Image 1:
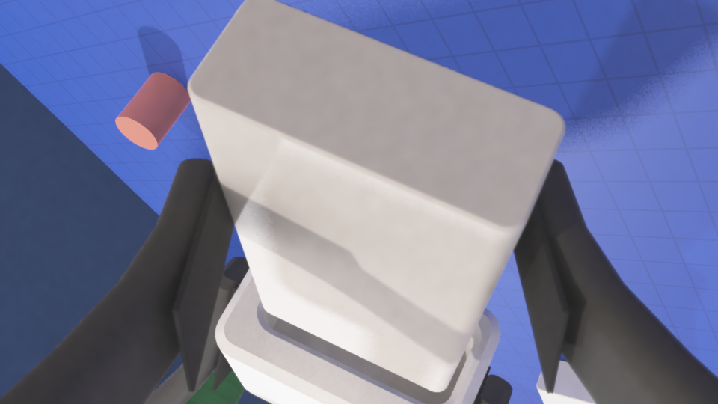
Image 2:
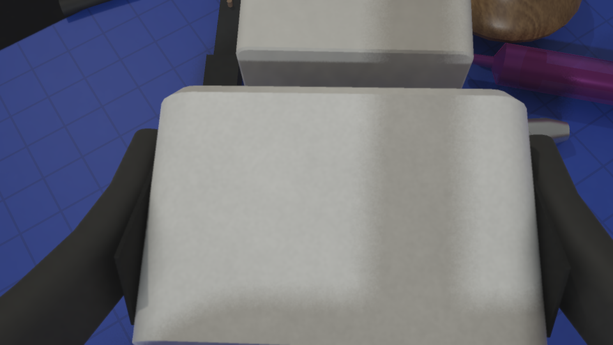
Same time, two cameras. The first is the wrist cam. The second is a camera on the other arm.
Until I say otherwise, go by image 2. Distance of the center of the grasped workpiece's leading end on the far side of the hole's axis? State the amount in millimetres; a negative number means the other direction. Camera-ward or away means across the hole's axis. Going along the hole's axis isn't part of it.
-1.9
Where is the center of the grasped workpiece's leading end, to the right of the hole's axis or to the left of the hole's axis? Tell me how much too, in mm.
right, 0.4 mm
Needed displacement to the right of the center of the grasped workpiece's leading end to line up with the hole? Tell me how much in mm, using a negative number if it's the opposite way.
-0.4
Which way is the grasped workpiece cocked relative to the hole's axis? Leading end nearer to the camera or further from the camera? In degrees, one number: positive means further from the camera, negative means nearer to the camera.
0
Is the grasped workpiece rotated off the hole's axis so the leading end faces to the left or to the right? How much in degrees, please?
left, 1°
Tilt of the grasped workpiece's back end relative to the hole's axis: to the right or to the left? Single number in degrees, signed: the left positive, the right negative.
-1
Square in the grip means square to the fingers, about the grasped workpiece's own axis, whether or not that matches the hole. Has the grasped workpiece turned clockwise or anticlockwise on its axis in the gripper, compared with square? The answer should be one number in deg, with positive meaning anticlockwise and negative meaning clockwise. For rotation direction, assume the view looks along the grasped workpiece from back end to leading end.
-25
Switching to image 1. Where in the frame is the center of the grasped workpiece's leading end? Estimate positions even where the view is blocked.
(366, 315)
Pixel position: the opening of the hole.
(368, 322)
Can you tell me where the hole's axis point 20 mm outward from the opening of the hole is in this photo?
(368, 295)
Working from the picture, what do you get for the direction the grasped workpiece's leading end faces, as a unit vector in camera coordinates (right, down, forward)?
[0.00, 0.43, 0.90]
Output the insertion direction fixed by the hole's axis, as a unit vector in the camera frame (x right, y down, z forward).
[0.00, 0.43, 0.90]
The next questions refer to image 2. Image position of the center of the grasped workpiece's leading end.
(352, 74)
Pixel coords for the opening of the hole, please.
(349, 132)
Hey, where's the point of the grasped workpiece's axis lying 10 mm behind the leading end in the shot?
(353, 30)
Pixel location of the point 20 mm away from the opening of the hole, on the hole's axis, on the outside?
(350, 42)
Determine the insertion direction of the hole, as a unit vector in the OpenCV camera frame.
[-0.03, 0.94, -0.35]
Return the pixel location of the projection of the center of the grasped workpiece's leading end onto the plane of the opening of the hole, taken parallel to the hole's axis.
(352, 128)
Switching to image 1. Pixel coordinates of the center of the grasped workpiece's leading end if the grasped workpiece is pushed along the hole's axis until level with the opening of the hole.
(366, 330)
